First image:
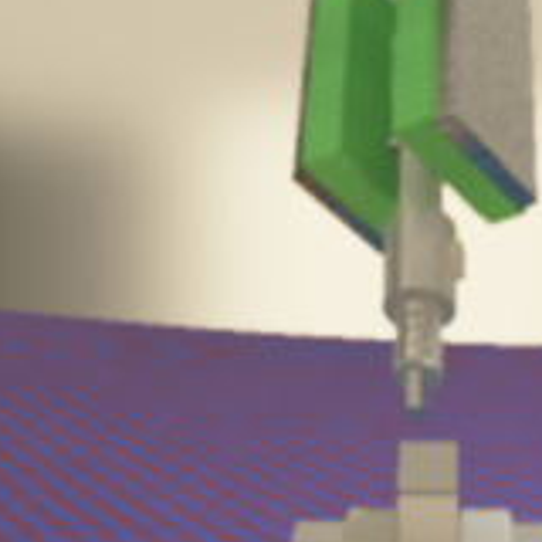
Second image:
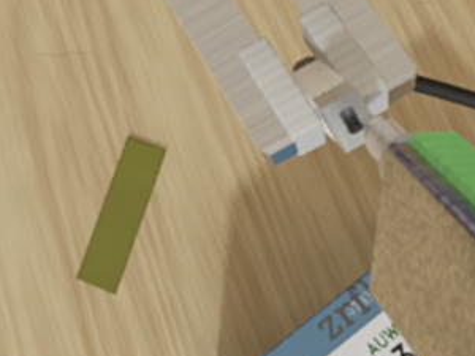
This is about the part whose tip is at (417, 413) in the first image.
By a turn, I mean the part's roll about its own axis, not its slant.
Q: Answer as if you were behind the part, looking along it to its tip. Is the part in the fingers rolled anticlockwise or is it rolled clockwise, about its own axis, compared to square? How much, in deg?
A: 24 degrees anticlockwise
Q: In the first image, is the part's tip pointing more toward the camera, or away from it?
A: Toward
